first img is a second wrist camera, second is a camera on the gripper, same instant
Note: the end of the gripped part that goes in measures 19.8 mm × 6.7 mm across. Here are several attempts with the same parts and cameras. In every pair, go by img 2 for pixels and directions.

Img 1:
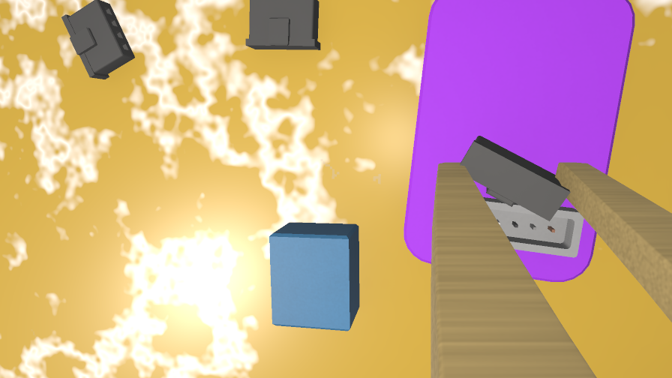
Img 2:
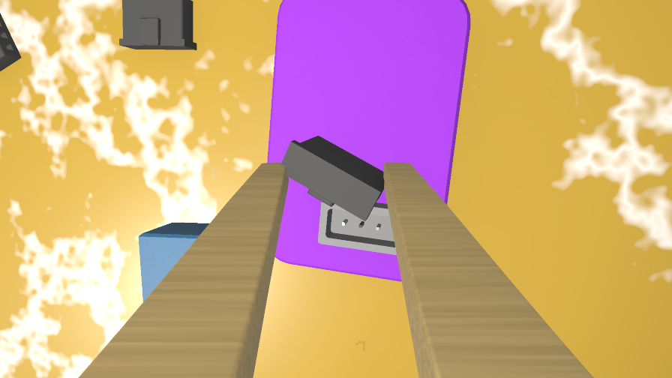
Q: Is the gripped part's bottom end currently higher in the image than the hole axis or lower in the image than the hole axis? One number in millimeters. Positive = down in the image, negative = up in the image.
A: -14.7

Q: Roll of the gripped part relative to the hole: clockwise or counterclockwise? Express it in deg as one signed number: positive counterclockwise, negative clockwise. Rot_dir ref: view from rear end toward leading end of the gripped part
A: -22
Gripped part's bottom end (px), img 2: (347, 167)
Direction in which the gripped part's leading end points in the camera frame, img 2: [0.31, -0.25, 0.92]
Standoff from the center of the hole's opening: 1.0 mm

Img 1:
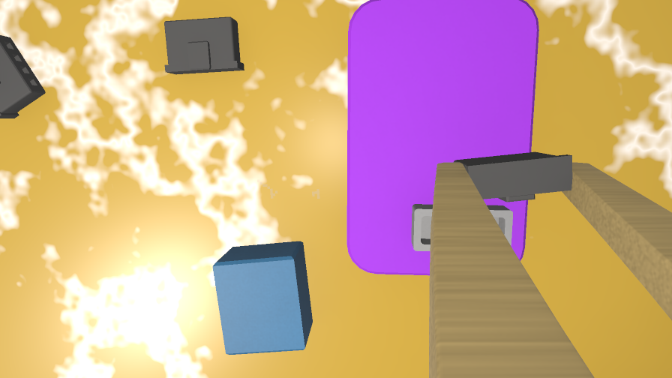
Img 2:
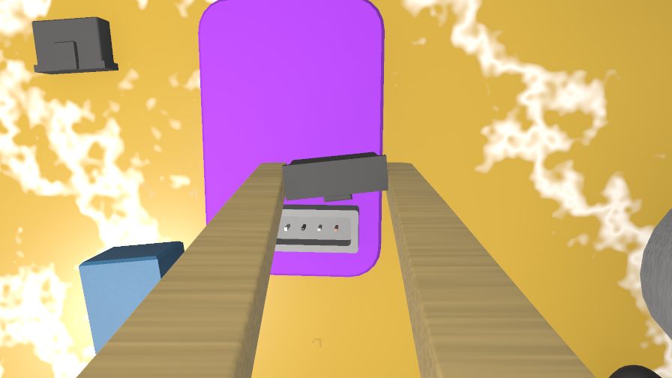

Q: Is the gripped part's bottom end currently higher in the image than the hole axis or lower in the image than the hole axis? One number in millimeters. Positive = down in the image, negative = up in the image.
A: -15.6

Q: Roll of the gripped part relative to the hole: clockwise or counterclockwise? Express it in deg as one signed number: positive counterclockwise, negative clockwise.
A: 6
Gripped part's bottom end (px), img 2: (334, 170)
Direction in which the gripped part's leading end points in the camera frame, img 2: [-0.02, -0.16, 0.99]
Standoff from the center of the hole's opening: 3.2 mm
